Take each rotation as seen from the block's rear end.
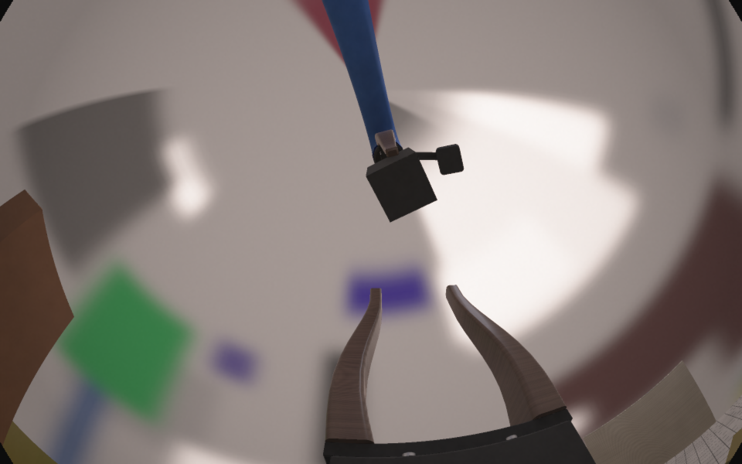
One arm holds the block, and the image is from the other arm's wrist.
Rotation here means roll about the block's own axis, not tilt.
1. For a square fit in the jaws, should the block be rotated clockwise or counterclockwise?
counterclockwise
